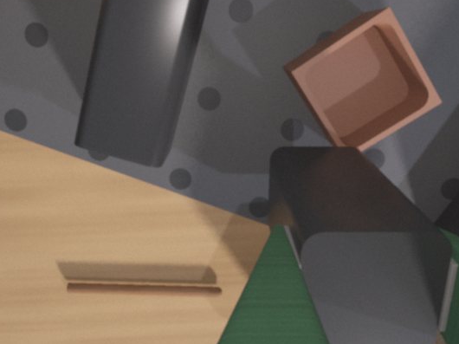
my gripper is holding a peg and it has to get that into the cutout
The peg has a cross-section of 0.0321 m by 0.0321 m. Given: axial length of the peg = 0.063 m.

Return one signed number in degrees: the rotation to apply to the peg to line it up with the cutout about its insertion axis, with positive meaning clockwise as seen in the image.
-34
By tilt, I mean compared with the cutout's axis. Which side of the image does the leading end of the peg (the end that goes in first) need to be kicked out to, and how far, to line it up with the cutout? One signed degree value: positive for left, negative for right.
-2°
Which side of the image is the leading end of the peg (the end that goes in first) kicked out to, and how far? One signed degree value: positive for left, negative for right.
2°
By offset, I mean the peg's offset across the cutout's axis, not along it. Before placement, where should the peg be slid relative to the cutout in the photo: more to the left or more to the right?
It should be slid more to the right.
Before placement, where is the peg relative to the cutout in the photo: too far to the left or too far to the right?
It's too far to the left.
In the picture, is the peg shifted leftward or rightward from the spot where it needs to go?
It's shifted leftward.
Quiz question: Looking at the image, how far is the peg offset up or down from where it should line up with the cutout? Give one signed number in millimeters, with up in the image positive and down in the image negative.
-35.6 mm
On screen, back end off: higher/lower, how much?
Lower, 3°
